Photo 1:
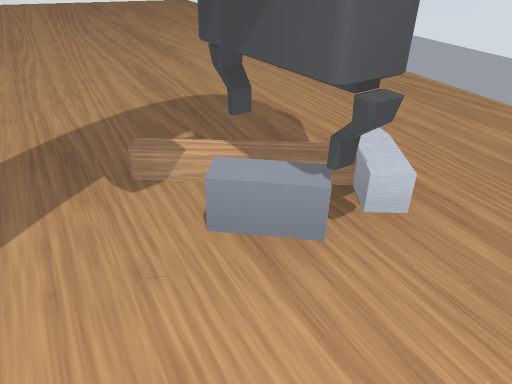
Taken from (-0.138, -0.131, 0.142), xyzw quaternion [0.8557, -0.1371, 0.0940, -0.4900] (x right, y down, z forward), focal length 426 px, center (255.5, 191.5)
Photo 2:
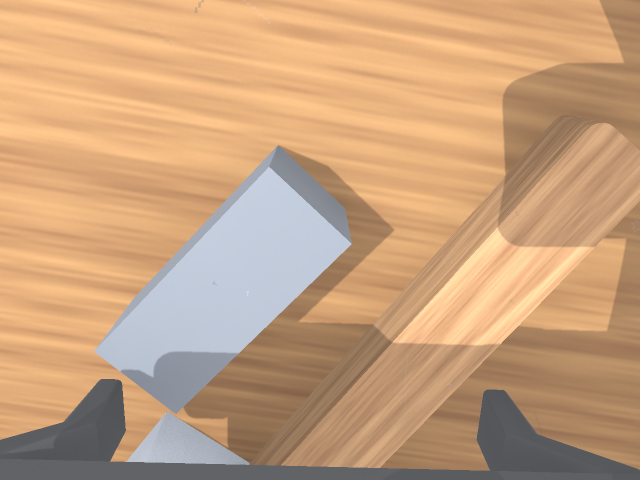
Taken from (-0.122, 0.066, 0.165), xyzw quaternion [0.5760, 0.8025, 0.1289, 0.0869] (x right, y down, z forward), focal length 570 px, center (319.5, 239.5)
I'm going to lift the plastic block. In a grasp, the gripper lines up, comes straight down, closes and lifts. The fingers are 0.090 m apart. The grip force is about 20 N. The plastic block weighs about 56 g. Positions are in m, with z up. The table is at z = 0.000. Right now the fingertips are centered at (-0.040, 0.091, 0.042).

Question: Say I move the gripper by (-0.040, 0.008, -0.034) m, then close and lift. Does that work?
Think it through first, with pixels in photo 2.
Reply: Open fingertips: (219, 231) and (528, 241)
Their height above the table: 0.008 m
Way in: a finger hits the plastic block at (179, 287).
Answer: No
